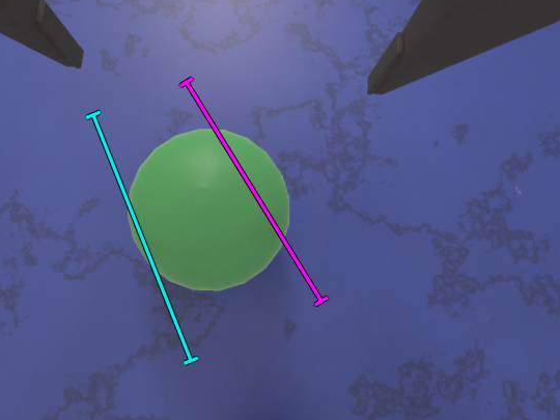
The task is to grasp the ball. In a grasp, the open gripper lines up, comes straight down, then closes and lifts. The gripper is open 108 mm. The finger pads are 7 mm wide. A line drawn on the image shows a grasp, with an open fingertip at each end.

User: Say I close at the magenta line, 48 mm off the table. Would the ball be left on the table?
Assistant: Yes
